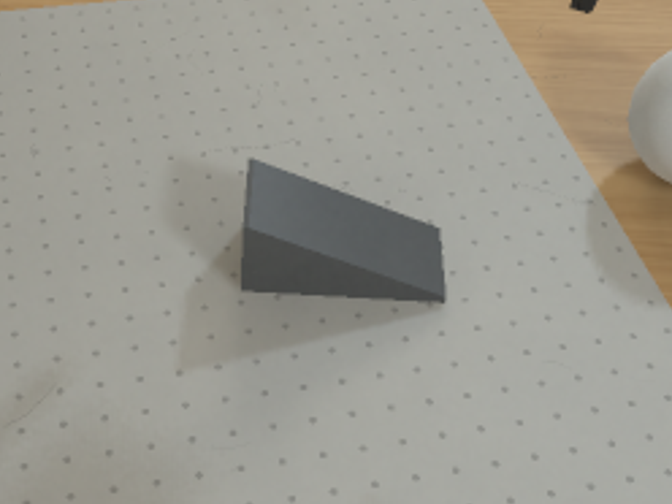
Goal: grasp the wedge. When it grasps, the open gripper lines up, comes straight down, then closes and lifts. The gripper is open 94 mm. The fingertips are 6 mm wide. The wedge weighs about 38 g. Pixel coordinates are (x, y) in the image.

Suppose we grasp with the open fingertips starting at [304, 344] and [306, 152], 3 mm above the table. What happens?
It's held firmly, and lifts cleanly.
